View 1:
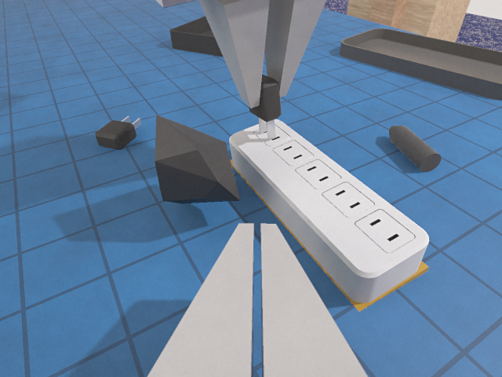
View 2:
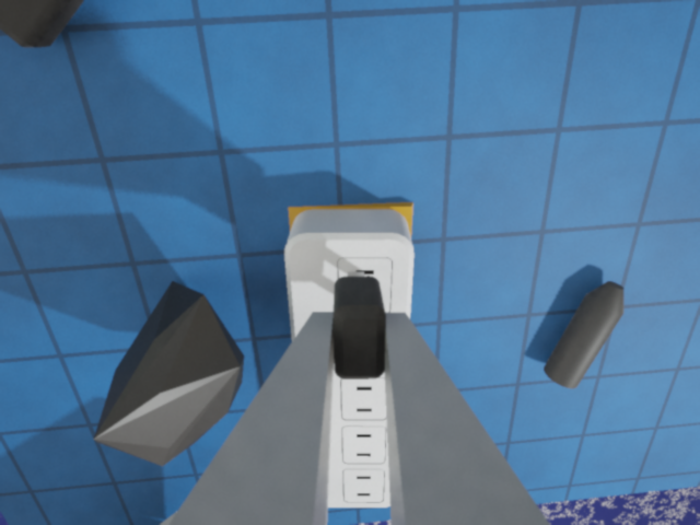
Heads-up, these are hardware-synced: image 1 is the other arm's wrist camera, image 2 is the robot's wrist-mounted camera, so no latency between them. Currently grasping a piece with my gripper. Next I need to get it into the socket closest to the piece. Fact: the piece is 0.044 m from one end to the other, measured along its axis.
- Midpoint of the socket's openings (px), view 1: (271, 134)
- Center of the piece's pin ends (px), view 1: (267, 135)
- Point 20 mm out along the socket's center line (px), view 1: (269, 111)
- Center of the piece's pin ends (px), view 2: (355, 288)
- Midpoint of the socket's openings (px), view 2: (364, 286)
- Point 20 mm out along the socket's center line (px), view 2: (365, 316)
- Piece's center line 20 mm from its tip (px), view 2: (357, 312)
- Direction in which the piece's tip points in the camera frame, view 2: [-0.02, -0.35, 0.94]
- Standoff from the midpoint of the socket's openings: 1.1 mm
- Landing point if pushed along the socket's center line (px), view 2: (355, 287)
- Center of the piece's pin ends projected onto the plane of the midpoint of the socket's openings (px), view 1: (267, 136)
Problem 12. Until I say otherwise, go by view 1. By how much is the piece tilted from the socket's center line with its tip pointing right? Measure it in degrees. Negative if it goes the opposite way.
2
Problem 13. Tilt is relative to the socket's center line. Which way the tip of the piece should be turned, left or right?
It should be turned to the left.
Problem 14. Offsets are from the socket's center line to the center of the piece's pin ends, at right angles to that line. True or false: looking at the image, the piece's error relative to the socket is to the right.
False
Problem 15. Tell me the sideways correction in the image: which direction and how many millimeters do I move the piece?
Right, 2.9 mm
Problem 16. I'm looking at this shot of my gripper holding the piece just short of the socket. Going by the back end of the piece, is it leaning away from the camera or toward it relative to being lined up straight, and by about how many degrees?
Away from the camera, 7°
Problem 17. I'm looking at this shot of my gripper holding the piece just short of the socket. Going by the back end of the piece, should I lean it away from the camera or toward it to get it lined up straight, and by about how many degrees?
Toward the camera, 7°
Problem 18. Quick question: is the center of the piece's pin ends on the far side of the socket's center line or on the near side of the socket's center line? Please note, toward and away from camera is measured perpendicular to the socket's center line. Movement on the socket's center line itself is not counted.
Near side
